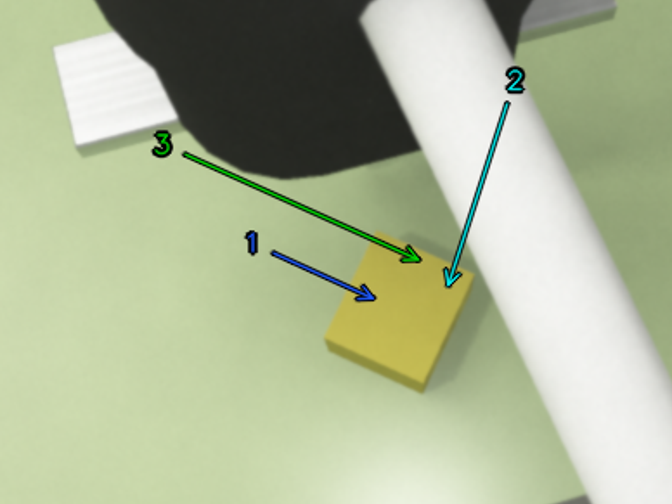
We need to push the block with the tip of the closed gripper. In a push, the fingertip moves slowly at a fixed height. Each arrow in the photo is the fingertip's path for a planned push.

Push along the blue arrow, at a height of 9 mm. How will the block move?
It slides along with almost no turn.
